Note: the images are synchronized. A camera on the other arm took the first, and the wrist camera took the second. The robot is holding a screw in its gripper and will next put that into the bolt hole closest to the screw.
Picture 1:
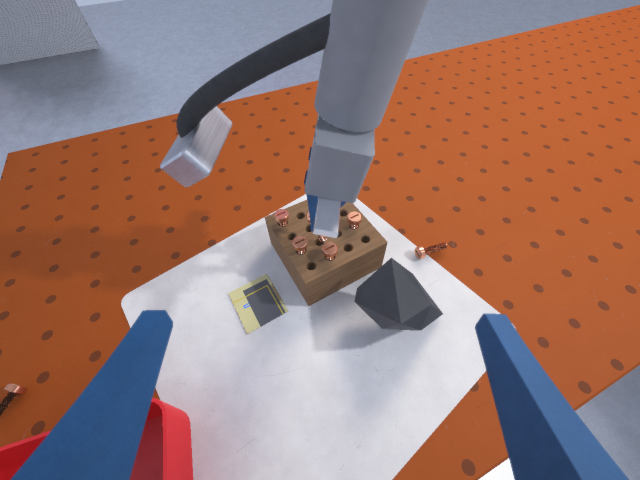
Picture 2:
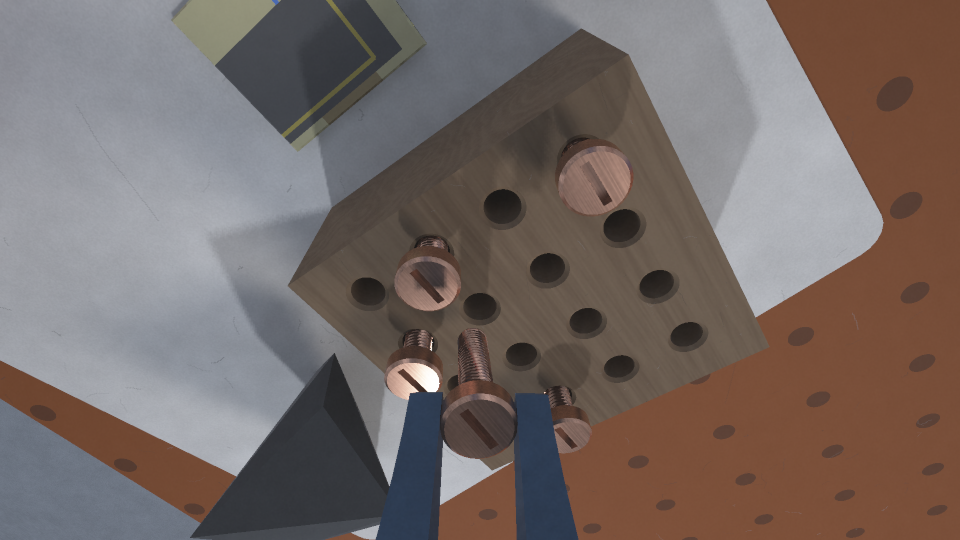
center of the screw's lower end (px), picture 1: (323, 239)
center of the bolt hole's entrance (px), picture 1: (319, 241)
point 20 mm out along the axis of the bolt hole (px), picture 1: (318, 229)
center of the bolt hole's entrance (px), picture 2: (479, 309)
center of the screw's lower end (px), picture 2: (472, 340)
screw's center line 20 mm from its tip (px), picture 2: (475, 382)
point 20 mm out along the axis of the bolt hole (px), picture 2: (481, 359)
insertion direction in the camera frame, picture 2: [-0.02, -0.53, 0.85]
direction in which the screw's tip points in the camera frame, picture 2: [-0.05, -0.33, 0.94]
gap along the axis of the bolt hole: 7.7 mm
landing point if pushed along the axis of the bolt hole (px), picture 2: (472, 322)
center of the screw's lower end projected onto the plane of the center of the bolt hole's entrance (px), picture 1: (323, 243)
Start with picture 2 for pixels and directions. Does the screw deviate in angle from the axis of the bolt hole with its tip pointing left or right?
left
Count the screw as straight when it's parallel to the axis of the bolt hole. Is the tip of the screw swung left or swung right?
It's swung left.
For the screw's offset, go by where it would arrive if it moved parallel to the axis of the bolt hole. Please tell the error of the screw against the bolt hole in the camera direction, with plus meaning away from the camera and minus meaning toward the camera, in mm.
+4.5 mm
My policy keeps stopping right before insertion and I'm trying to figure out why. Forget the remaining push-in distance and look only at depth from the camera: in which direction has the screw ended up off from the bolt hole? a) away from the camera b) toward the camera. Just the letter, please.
a
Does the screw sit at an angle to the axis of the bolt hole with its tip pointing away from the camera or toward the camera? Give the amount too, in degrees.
13 deg away
